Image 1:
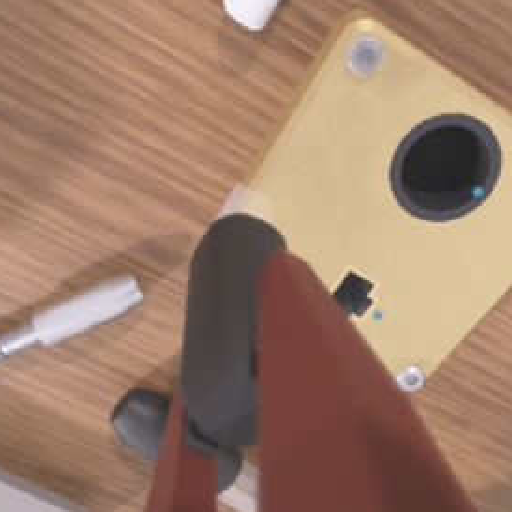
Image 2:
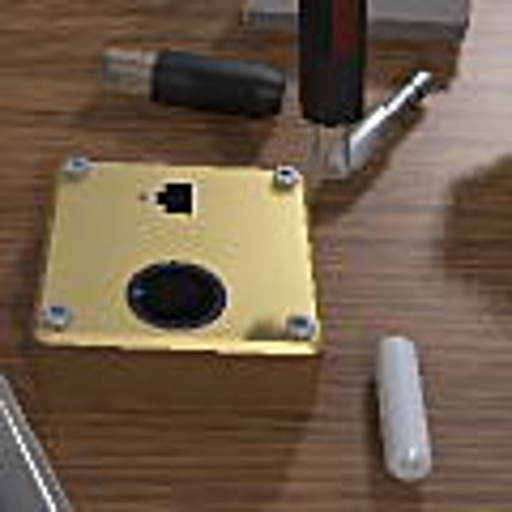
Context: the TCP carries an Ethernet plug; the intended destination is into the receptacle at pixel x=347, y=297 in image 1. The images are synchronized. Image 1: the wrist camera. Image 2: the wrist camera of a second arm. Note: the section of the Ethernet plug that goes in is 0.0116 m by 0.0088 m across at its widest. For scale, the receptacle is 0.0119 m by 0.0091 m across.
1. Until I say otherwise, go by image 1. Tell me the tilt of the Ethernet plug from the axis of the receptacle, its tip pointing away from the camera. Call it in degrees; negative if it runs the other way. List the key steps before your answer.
Tip at (237, 216)
50 mm back along its center line: (241, 402)
If it were straight, that would be at (216, 374)
The difference has a component of 31.0 px away from the camera
At about 6.82 px/mm, that's 31.0 / 6.82 = 4.5 mm
Its rear end leans asin(4.5 / 50) = 5° that way, so its tip points towards the camera
Final answer: -5

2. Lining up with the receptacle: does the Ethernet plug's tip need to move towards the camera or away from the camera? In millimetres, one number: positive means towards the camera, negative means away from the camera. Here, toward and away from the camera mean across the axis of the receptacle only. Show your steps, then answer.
Image 1: tip at (237, 216), receptacle at (347, 297)
Image 2: tip at (331, 165), receptacle at (178, 198)
Let g be the gap along the axis, d the offset away from image 1's camera, and s the offset to the right in image 1
s ≈ -20.9 mm
In image 1 it looks -18.0 mm out along the axis: 0.48 g + 0.87 d + 0.12 s = -18.0
In image 2 it looks 9.3 mm out along the axis: 0.79 g + 0.49 d - 0.37 s = 9.3
Solving: g = 19.8 mm, d = -28.7 mm
Final answer: -28.7

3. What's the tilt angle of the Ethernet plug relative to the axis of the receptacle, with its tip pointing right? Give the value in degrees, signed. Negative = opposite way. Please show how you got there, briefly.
Tip at (237, 216)
50 mm back along its center line: (241, 402)
If it were straight, that would be at (216, 374)
The difference has a component of 21.0 px right
At about 8.26 px/mm, that's 21.0 / 8.26 = 2.5 mm
Its rear end leans asin(2.5 / 50) = 3° that way, so its tip points left
Final answer: -3

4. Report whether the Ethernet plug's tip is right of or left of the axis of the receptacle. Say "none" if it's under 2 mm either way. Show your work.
Tip at (237, 216), receptacle at (347, 297)
Gap along the axis ≈ 19.6 mm
Pushed straight in, it lands at (242, 180)
Its miss has a component of 97.7 px left
Scale that way ≈ 4.67 px/mm
Offset = 97.7 / 4.67 = 20.9 mm
Final answer: left
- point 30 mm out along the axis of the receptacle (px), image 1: (361, 373)
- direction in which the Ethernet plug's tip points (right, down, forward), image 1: [-0.02, -0.61, 0.79]
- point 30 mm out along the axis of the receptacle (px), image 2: (184, 93)
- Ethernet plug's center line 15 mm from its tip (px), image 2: (331, 108)
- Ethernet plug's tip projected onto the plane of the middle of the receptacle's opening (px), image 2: (322, 234)
